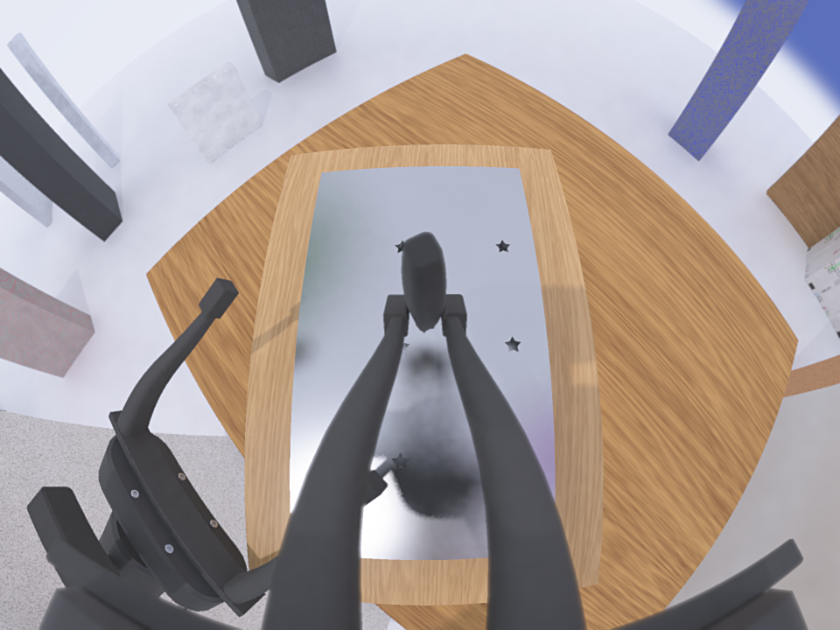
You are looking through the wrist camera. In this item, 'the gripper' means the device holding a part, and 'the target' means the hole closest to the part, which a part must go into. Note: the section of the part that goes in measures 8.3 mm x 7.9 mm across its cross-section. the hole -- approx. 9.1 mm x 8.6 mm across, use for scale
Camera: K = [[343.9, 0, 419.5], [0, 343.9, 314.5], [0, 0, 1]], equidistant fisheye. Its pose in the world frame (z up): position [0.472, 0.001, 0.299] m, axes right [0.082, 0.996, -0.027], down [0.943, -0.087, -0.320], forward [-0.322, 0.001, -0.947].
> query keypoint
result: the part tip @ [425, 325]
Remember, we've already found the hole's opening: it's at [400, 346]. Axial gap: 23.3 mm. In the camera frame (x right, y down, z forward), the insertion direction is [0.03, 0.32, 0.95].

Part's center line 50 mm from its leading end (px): [424, 290]
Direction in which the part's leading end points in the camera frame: [0.02, 0.24, 0.97]
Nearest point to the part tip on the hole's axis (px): [396, 334]
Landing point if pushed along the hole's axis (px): [426, 338]
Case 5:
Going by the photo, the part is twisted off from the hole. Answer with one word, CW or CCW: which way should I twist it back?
CW
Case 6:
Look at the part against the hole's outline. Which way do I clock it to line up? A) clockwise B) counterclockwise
A
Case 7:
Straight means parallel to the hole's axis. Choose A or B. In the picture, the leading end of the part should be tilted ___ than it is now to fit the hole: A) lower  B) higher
A
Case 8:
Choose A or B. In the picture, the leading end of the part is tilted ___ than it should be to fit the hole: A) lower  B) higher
B
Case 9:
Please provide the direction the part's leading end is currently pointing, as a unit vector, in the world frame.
[-0.08, 0.00, -1.00]
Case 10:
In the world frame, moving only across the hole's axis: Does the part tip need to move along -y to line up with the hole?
Yes
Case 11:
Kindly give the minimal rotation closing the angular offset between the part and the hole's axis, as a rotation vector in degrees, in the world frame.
[0, -5, 0]
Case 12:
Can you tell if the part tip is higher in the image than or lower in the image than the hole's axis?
Higher
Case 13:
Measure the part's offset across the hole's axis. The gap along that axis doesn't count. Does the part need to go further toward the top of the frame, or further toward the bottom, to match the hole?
Further toward the bottom
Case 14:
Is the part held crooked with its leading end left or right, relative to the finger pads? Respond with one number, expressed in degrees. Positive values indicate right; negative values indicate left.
0
